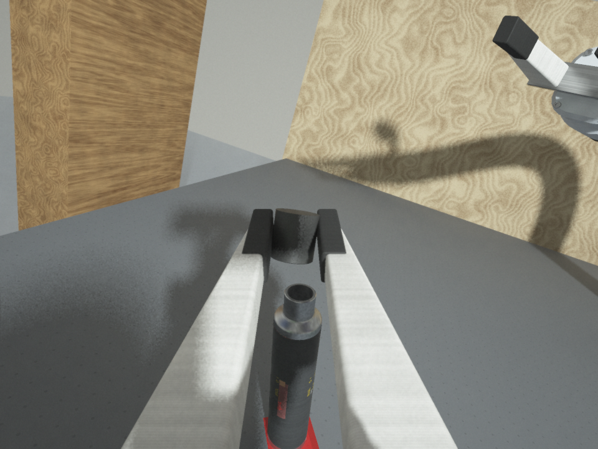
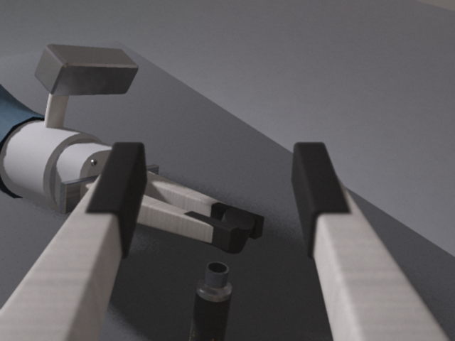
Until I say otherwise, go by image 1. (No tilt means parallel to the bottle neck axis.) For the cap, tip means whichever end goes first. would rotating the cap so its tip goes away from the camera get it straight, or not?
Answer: yes

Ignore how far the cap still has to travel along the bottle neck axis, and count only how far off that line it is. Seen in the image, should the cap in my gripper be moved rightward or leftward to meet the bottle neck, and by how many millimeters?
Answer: Rightward, 5.3 mm

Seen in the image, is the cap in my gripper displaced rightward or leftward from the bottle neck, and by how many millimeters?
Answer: Leftward, 5.3 mm

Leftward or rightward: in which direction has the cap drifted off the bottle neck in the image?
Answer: Leftward

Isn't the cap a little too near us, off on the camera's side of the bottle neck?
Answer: No

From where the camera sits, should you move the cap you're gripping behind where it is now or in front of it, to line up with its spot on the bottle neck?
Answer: In front

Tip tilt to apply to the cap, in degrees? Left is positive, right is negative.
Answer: -3°

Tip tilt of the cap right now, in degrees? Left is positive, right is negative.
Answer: +3°

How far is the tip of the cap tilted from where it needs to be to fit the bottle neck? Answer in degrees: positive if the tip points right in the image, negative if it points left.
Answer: -3°
